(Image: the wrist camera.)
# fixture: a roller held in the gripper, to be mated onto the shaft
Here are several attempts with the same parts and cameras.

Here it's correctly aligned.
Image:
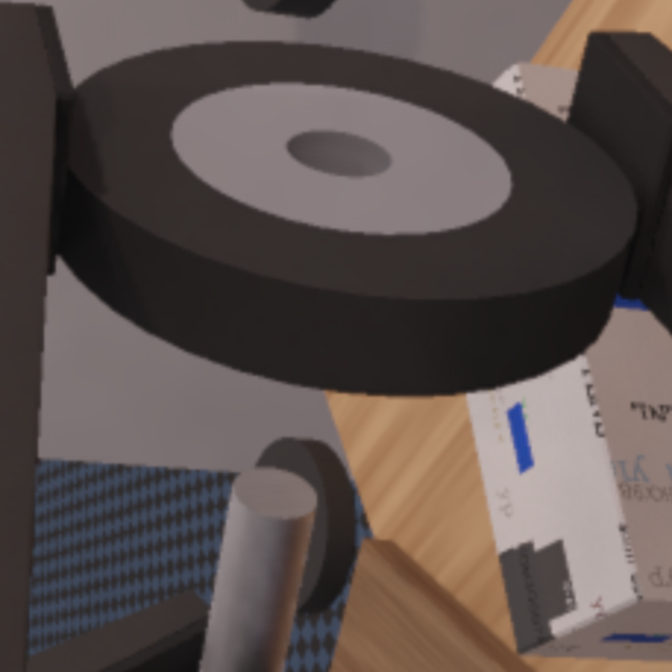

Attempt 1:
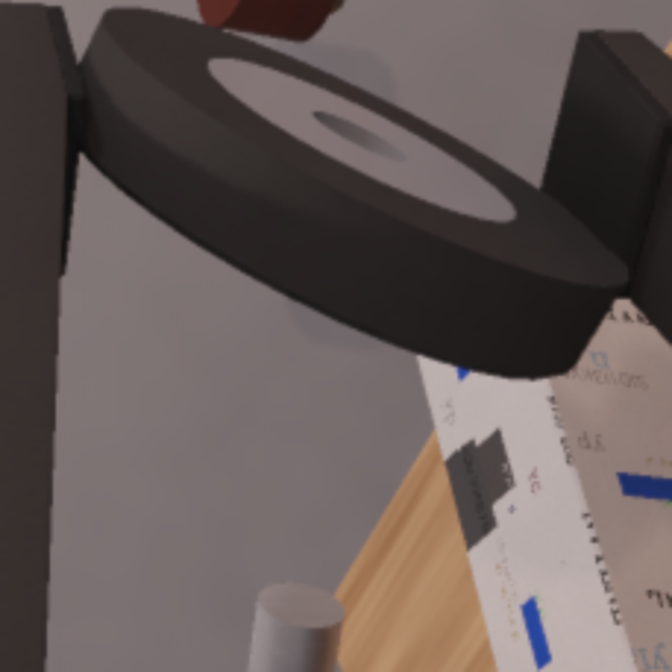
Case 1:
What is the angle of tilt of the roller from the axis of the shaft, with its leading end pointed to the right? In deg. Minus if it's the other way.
-20
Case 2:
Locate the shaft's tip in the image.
(301, 605)
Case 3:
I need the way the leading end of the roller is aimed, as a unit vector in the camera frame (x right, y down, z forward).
[-0.40, 0.87, 0.30]

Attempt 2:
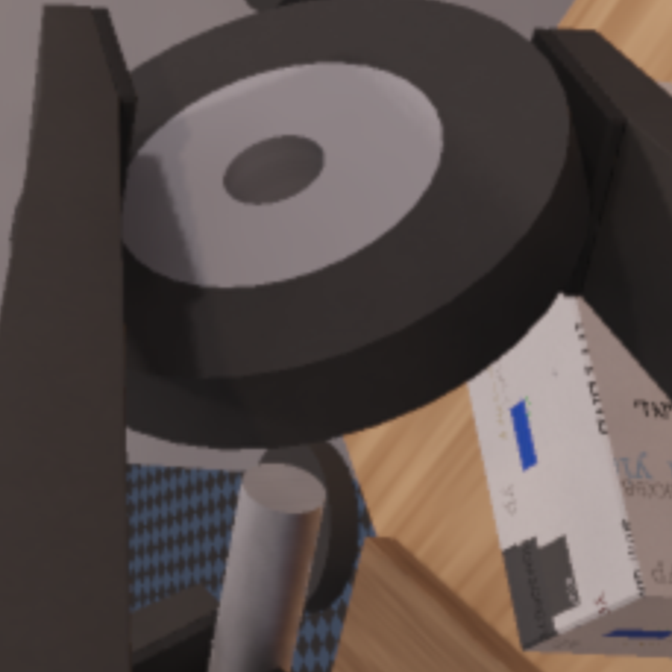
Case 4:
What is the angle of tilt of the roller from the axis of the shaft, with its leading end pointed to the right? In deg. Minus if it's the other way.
23
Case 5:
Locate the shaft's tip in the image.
(283, 487)
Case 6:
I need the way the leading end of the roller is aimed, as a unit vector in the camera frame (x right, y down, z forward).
[0.40, 0.74, 0.54]

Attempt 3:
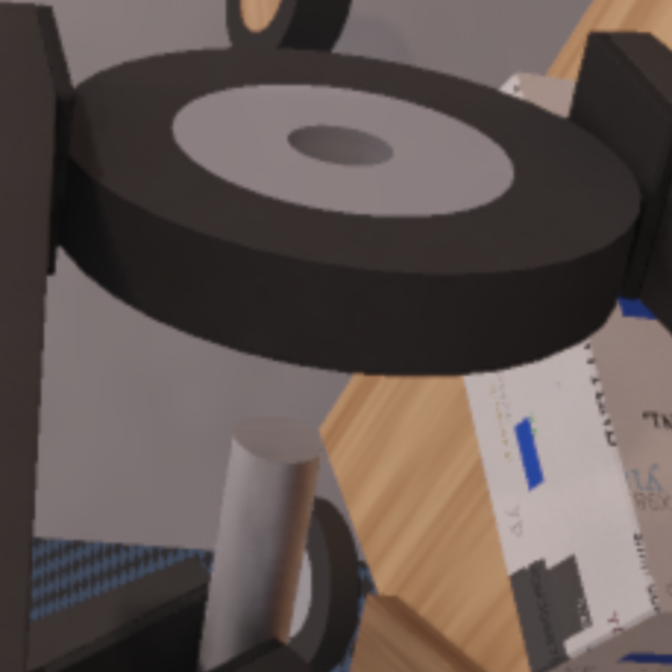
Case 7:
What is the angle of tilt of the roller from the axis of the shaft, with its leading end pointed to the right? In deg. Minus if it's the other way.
0
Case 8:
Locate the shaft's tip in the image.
(278, 439)
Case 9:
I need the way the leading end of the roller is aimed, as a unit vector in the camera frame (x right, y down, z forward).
[-0.05, 0.91, 0.40]

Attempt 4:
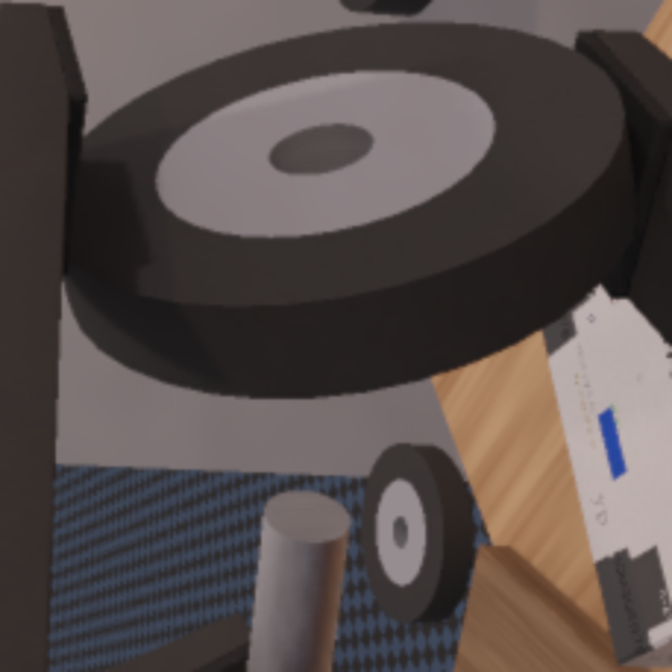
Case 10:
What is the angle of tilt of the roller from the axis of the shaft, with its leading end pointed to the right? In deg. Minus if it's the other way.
16
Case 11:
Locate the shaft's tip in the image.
(306, 516)
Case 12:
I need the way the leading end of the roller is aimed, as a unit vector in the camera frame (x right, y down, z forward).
[0.29, 0.86, 0.41]

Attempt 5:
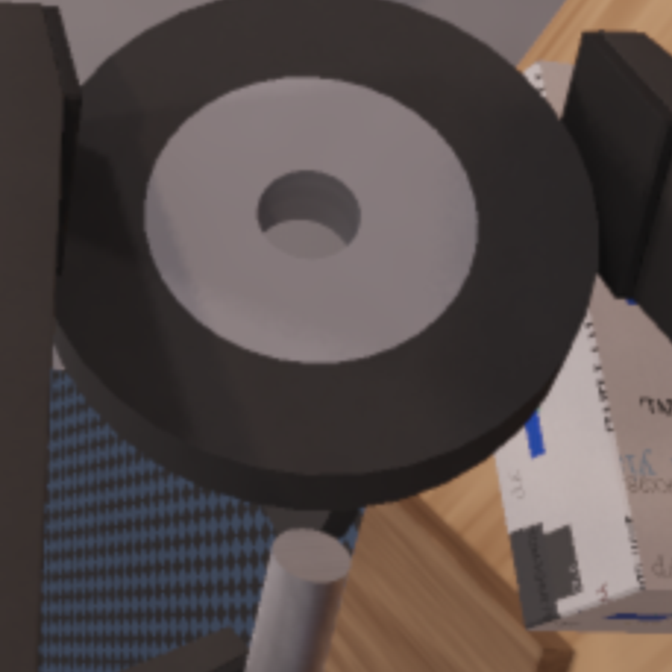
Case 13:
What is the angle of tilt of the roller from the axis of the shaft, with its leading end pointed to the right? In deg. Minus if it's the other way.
1
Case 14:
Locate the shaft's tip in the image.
(311, 555)
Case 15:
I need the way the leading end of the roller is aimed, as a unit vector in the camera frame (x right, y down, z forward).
[0.13, 0.50, 0.86]

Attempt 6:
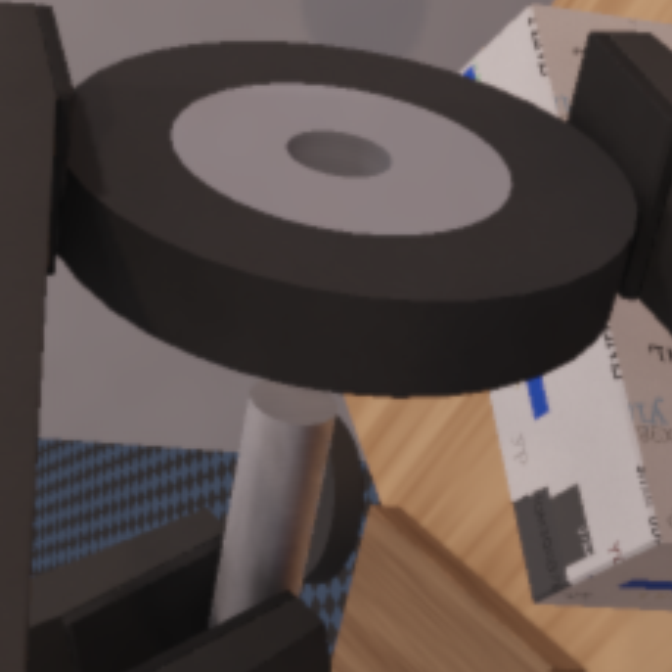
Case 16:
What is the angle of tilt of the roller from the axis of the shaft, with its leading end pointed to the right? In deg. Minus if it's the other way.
0
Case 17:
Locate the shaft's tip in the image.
(293, 400)
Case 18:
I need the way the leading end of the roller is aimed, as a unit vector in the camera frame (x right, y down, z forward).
[-0.05, 0.89, 0.46]

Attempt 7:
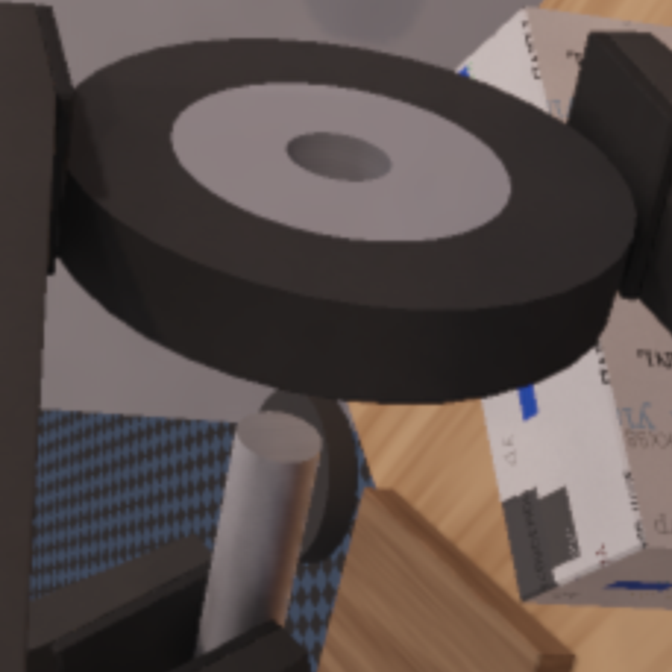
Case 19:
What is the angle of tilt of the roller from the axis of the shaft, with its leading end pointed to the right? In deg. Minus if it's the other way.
0
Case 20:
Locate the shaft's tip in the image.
(278, 436)
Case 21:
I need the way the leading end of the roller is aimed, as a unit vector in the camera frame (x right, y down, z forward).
[-0.06, 0.88, 0.48]
